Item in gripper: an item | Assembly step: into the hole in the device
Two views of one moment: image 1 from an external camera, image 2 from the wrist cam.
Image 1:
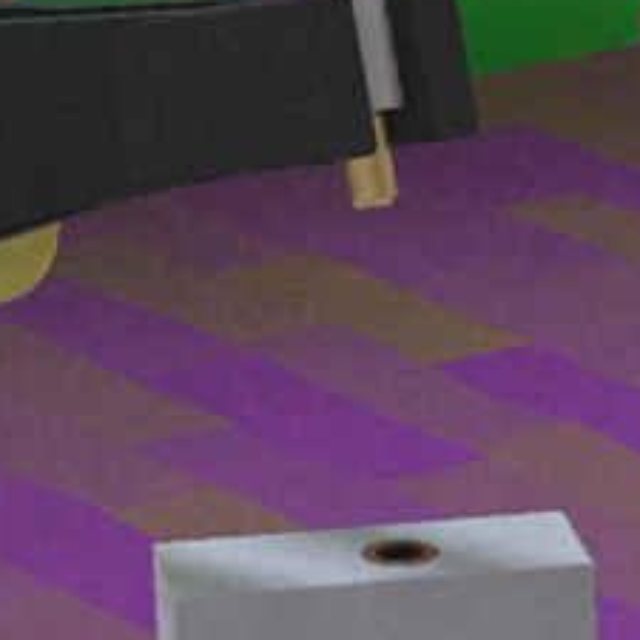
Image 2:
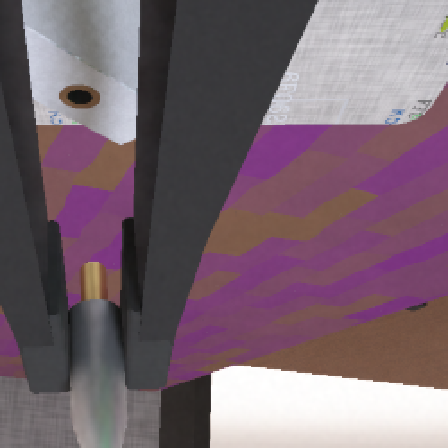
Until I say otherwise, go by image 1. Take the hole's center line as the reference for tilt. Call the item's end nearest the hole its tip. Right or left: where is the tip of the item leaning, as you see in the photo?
right

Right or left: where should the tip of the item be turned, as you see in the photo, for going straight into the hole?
left

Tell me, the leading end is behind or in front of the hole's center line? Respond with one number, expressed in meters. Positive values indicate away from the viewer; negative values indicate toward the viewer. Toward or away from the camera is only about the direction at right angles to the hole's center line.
0.007

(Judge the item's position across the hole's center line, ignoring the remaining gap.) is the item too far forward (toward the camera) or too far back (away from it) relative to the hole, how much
too far back, 7 mm
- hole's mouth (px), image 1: (399, 553)
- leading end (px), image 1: (375, 206)
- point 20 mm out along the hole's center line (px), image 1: (393, 393)
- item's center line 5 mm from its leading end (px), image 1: (367, 163)
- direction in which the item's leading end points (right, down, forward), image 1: [0.15, 0.97, 0.19]
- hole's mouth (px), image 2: (79, 96)
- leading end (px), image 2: (92, 266)
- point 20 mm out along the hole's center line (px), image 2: (74, 182)
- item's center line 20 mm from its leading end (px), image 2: (96, 353)
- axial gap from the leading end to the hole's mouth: 0.041 m
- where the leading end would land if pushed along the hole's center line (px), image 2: (102, 83)
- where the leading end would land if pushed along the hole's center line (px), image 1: (388, 532)
